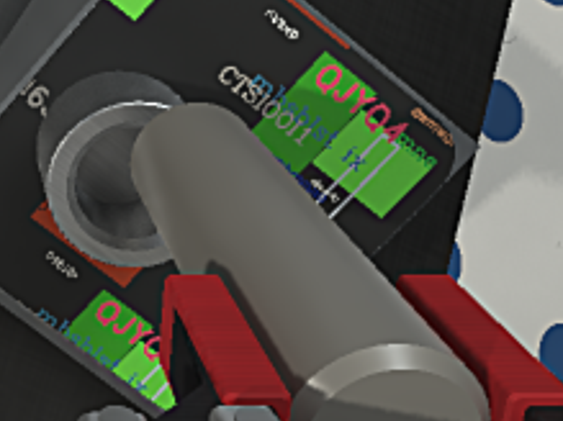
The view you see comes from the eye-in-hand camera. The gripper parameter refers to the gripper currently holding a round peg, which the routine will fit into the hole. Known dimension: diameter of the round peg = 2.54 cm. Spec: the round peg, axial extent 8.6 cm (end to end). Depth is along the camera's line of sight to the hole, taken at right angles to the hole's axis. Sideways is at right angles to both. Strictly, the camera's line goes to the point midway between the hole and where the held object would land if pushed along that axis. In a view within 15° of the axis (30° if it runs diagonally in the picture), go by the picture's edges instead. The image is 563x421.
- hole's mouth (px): (136, 187)
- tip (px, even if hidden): (190, 157)
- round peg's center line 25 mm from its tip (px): (229, 213)
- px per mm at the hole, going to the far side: 4.4
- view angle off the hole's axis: 24.9°
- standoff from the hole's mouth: 6.2 mm
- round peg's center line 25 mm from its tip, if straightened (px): (224, 207)
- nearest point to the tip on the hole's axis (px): (142, 198)
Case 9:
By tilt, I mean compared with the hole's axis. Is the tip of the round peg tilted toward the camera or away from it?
toward
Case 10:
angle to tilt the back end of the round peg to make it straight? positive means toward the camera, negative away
+3.3°
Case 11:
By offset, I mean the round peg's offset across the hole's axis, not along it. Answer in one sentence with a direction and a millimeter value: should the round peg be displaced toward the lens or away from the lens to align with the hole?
It should be displaced 3.0 mm away from the lens.
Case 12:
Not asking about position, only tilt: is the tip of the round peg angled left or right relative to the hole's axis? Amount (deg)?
left, 0.4°
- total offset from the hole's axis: 13.1 mm
